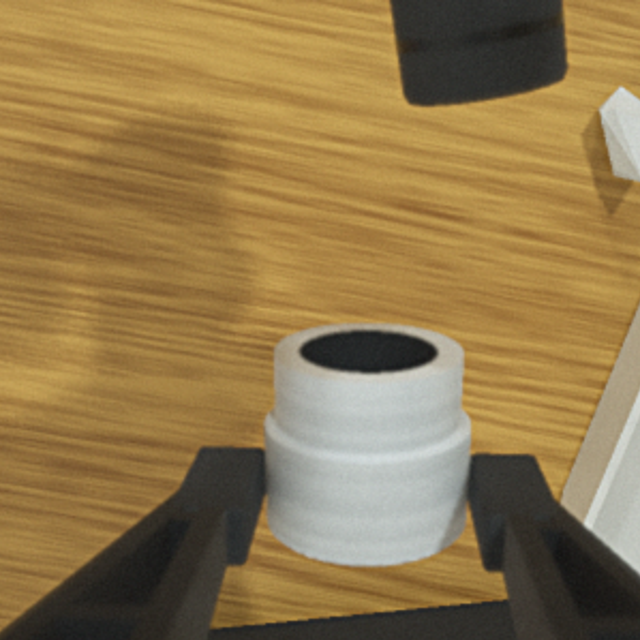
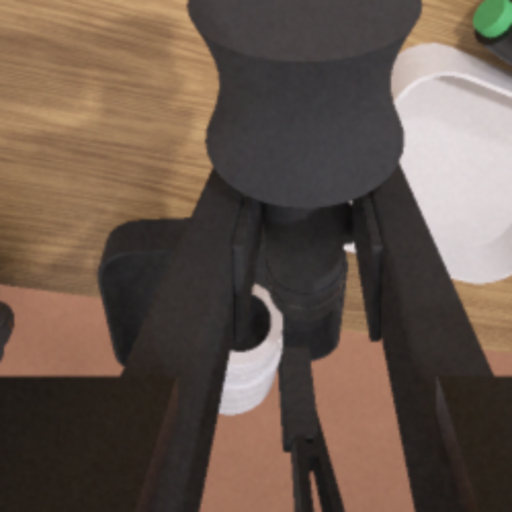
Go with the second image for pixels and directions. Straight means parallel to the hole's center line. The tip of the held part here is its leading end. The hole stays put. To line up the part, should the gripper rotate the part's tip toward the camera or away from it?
Rotate the tip 3° toward the camera.
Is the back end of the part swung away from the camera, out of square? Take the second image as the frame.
No
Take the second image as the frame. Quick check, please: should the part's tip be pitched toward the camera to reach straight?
Yes
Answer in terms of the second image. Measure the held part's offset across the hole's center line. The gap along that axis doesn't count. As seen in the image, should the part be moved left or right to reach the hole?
Left
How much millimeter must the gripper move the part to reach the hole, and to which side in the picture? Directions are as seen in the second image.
15.0 mm to the left
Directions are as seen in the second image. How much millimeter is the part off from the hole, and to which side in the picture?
15.0 mm to the right
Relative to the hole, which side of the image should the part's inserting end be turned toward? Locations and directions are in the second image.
Left
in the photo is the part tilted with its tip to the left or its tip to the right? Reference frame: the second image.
right
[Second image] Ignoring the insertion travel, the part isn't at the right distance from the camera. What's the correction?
Move it farther from the camera.
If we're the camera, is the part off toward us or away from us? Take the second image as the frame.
toward us
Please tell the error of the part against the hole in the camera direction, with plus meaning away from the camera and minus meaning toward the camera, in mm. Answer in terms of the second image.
-8.6 mm
